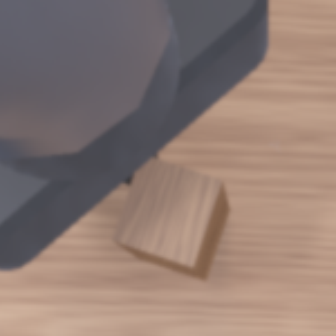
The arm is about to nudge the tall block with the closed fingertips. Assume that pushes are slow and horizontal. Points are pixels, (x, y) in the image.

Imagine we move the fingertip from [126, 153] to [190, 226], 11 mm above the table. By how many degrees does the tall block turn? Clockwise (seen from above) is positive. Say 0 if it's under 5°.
31
